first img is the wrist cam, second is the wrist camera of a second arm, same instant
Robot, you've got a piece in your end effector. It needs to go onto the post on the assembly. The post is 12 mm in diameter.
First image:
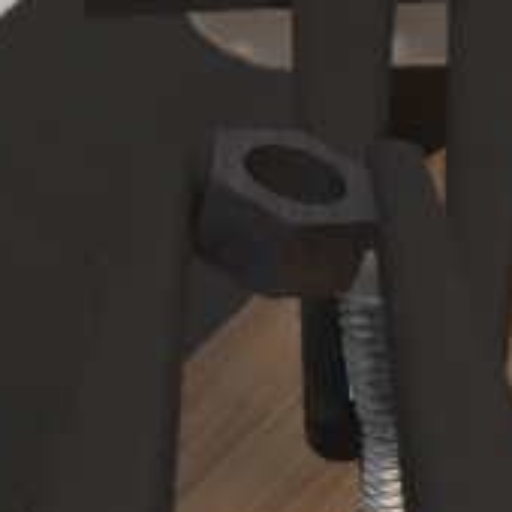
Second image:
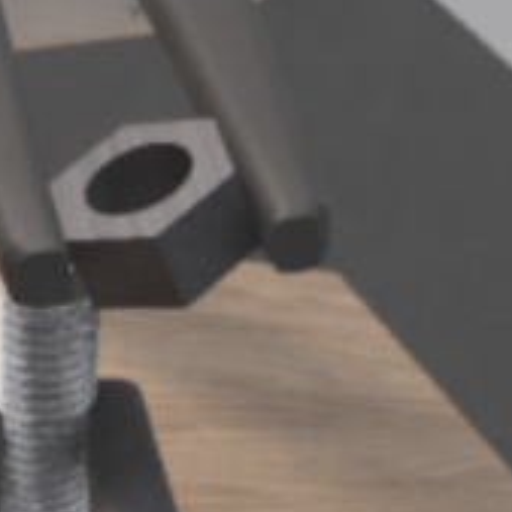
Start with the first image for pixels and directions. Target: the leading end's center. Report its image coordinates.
(269, 247)

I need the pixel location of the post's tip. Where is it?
(386, 272)

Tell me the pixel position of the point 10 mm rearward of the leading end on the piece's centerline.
(294, 175)

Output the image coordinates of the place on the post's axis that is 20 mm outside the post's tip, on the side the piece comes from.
(370, 116)

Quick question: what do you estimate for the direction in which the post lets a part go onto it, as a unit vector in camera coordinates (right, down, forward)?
[0.11, 0.93, 0.36]

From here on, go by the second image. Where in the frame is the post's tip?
(48, 277)

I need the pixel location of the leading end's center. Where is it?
(170, 250)

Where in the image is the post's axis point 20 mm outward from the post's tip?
(53, 121)

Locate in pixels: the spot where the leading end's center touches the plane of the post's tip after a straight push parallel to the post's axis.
(168, 278)

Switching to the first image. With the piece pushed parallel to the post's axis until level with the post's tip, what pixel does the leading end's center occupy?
(273, 276)

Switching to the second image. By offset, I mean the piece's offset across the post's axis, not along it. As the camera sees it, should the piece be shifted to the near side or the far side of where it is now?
the near side

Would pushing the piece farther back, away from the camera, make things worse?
Yes

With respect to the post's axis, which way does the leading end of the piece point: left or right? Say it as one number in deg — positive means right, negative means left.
23

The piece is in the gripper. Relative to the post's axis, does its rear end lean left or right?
left

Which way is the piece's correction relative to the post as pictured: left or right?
Left

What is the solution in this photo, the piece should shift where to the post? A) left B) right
A

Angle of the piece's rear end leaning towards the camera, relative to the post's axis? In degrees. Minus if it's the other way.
3

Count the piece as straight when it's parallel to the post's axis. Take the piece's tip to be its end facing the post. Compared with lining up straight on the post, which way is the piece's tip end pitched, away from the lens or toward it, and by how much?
Away from the lens, 3°

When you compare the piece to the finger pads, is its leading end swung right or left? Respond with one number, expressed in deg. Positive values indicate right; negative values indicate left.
18
